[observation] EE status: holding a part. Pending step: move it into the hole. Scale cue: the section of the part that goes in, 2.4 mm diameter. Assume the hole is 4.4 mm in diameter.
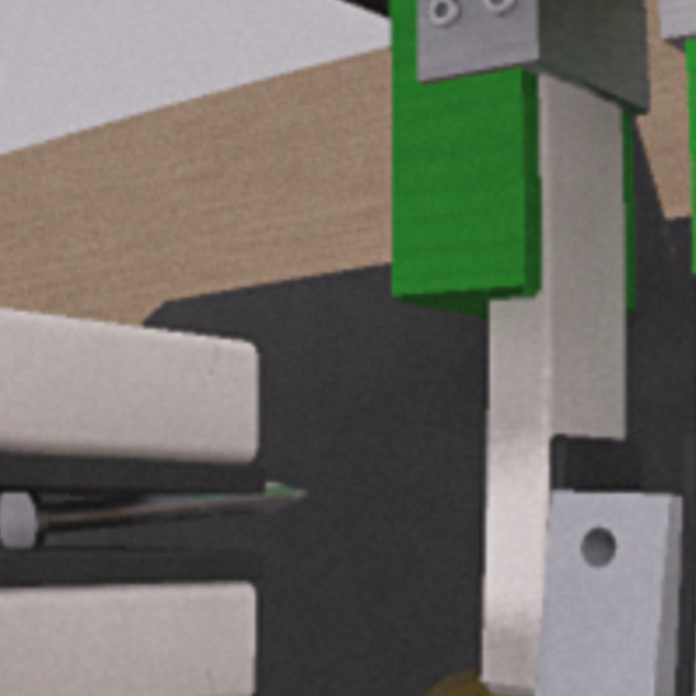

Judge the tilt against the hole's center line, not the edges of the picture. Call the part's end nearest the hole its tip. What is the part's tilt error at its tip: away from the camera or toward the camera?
The tip is off by 5° toward the camera.
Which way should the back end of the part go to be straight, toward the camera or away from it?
Toward the camera, by 5°.
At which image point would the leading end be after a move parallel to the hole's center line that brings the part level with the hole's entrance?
(571, 535)
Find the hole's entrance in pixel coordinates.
(598, 547)
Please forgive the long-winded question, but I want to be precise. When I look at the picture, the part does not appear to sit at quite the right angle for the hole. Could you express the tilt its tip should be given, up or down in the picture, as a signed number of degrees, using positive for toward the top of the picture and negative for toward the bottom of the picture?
-10°
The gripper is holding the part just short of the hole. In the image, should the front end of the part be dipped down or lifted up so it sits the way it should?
down
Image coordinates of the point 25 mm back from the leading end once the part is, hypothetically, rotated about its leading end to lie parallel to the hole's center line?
(85, 459)
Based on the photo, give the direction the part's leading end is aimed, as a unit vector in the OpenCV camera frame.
[0.79, -0.06, 0.61]
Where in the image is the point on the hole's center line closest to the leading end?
(337, 508)
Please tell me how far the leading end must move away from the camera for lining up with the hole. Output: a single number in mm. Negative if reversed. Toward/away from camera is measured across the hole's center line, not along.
-4
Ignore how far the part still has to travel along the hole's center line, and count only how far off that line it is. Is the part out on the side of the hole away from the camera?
Yes
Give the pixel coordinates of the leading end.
(305, 493)
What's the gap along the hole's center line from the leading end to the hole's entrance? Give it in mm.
46 mm
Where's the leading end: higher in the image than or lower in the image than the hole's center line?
Higher
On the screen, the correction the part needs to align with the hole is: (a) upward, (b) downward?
(b) downward
